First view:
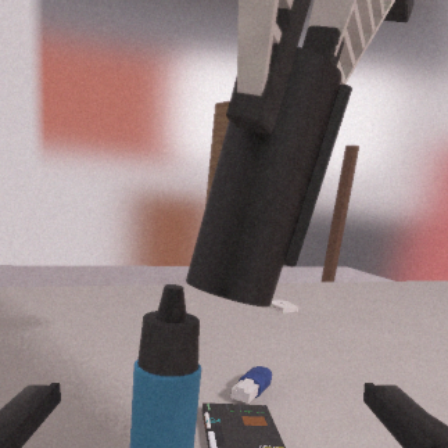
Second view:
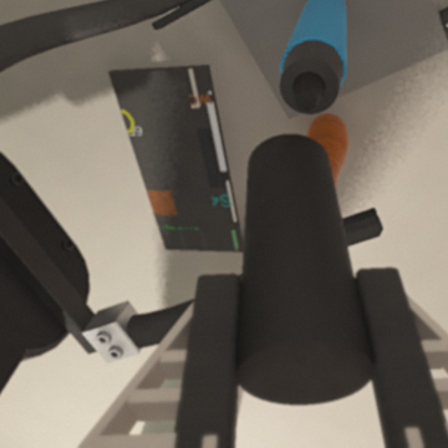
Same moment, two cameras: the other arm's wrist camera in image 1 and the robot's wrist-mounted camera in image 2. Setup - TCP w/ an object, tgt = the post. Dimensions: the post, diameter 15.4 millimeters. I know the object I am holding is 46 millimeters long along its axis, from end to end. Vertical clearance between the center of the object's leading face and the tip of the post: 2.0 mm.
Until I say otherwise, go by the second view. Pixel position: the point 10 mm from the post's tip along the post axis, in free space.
x=301, y=122

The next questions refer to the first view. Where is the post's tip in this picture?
x=173, y=286

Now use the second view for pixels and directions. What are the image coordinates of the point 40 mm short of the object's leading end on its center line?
x=301, y=332

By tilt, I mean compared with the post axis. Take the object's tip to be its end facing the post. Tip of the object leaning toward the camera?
Yes

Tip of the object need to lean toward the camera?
No

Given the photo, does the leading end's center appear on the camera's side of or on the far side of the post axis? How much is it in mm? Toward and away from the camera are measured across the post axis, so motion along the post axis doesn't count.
Far side, 16.1 mm

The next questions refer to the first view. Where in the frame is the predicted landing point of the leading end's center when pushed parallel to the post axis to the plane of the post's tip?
x=226, y=302

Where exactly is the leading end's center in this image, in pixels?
x=227, y=293

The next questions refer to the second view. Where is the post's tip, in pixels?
x=306, y=101

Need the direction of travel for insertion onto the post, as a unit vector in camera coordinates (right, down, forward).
[0.15, -0.50, 0.85]

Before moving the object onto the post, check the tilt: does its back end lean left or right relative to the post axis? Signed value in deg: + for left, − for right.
-11

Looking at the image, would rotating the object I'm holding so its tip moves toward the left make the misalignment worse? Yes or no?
Yes

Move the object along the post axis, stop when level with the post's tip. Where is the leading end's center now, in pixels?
x=289, y=162

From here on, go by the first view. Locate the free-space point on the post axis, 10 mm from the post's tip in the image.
x=177, y=244

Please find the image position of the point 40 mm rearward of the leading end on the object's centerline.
x=284, y=101

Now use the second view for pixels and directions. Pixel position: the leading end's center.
x=288, y=166
